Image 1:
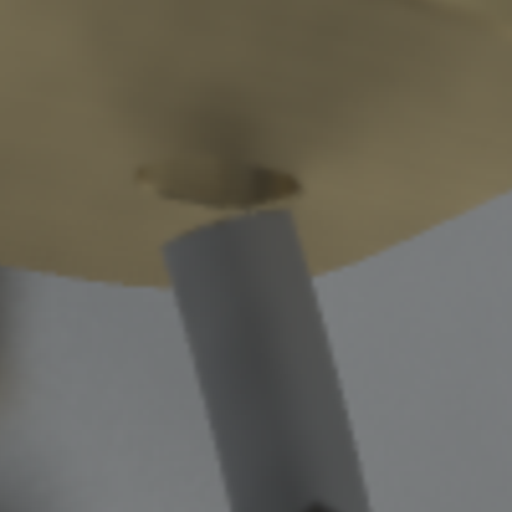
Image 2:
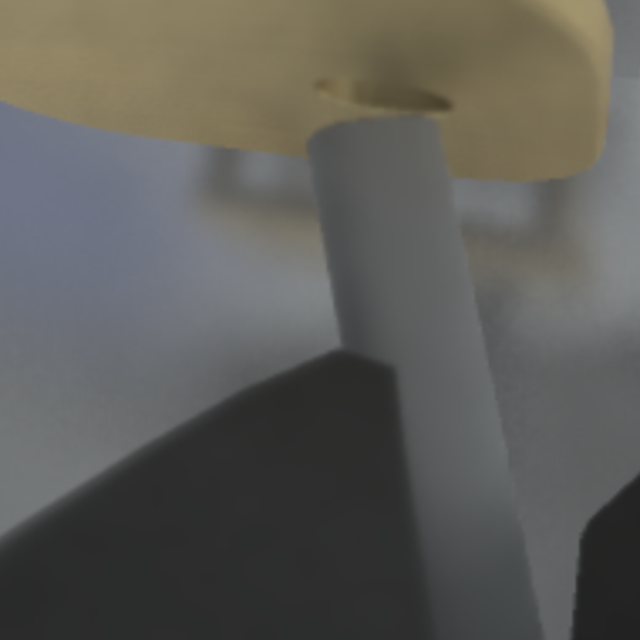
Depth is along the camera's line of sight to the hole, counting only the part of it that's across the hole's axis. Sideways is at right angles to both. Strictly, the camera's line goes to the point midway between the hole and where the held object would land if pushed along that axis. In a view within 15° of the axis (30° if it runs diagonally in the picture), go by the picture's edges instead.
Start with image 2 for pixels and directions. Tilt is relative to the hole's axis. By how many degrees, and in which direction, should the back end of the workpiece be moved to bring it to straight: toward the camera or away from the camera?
6°, away from the camera
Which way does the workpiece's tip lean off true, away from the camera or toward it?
Away
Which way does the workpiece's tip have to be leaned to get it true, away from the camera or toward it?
Toward
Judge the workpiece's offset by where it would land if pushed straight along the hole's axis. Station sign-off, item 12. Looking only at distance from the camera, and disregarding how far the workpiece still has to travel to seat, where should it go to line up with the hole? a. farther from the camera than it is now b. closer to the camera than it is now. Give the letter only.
a
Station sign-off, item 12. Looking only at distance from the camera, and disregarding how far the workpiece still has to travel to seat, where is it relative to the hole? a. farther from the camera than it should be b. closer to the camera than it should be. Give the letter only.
b
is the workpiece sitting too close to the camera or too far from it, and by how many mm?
too close to the camera, 0.8 mm
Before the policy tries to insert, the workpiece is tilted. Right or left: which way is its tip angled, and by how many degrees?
Left, 21 degrees
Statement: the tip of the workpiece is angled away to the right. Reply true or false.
false
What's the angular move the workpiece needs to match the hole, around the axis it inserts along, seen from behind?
27 degrees counterclockwise
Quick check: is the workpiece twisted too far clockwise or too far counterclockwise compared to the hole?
clockwise
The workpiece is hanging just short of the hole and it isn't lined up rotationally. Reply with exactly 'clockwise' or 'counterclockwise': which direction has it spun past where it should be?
clockwise
